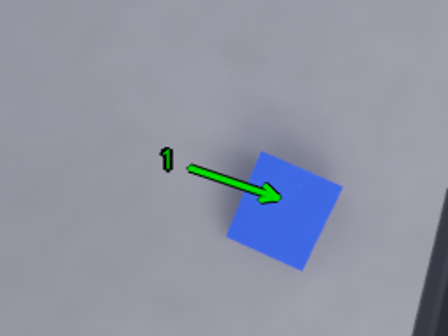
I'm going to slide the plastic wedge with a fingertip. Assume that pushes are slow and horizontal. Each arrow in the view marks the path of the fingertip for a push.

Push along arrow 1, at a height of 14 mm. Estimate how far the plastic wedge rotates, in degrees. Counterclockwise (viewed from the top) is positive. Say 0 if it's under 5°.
0
